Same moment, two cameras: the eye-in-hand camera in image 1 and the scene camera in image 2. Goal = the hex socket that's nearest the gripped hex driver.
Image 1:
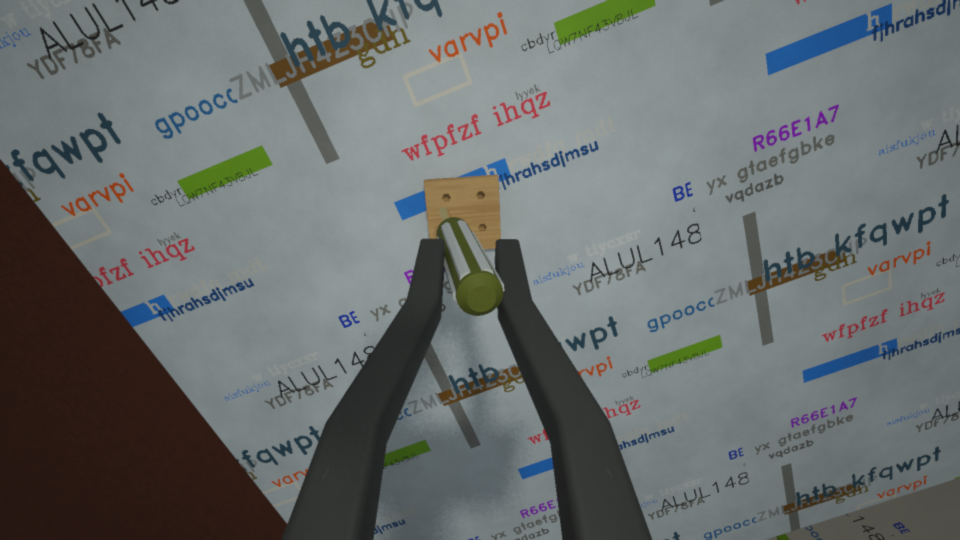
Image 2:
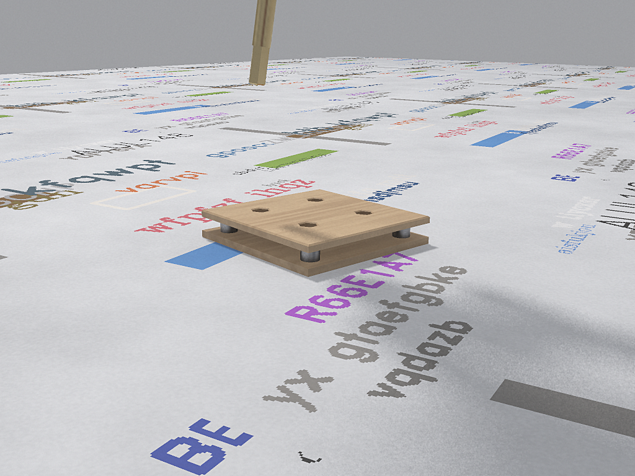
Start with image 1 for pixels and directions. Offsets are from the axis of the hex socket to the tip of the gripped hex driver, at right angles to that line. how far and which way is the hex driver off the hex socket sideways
1.2 mm left
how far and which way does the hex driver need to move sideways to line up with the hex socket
1.2 mm right
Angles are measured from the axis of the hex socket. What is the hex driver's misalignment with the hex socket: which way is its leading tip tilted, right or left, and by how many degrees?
Left, 7 degrees
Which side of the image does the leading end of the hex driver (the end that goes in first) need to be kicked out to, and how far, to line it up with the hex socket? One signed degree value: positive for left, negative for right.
-7°
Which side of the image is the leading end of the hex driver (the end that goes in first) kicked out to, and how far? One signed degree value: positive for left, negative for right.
7°
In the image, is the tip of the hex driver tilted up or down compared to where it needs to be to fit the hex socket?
up
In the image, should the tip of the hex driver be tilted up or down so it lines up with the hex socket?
down
